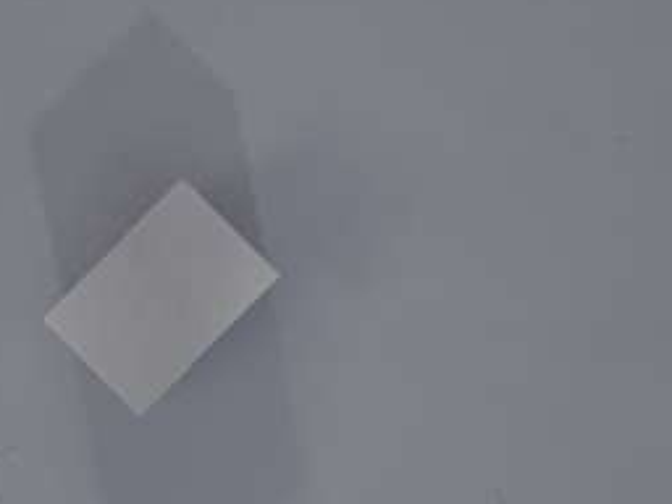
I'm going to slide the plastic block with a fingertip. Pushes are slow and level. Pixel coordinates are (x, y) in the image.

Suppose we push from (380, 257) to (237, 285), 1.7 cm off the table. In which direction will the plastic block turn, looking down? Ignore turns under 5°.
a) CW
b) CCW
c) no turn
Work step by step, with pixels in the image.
In the image, it goes mostly left.
The center of mass is at (165, 299).
The push's line passes through the center of mass.
Pushing left, through the center of mass, slides it with almost no turn.
Answer: c
